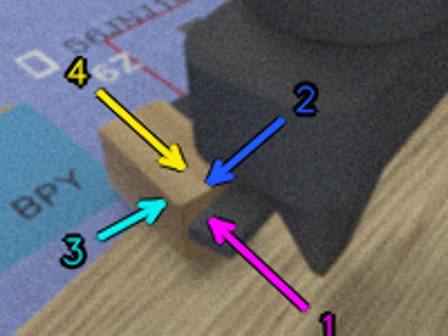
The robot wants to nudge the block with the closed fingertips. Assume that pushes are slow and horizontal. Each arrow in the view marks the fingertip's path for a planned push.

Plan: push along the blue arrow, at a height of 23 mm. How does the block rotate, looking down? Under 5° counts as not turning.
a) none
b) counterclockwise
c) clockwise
c
